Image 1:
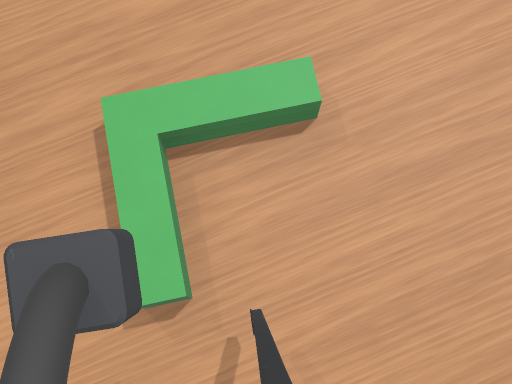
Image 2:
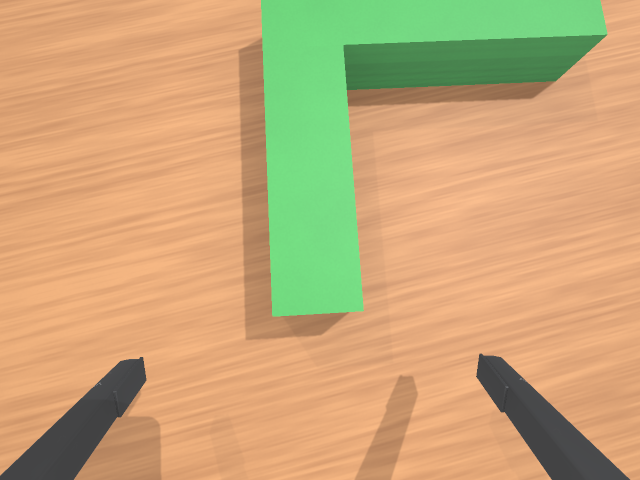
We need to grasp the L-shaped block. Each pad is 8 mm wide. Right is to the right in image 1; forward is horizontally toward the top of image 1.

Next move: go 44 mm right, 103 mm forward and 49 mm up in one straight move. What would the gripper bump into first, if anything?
Nothing
